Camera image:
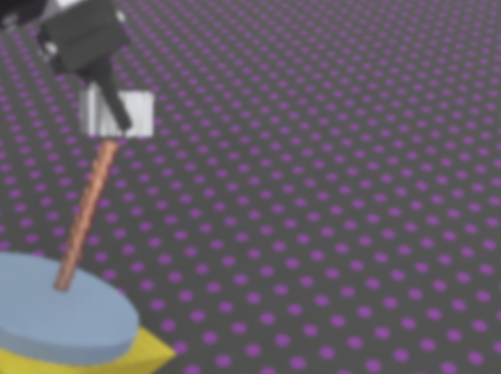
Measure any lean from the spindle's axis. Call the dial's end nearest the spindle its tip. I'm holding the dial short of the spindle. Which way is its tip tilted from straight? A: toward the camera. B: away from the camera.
A
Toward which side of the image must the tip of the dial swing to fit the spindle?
Left
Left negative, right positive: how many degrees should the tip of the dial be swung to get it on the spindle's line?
-18°
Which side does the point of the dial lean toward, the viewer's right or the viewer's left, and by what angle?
The viewer's right, 18°
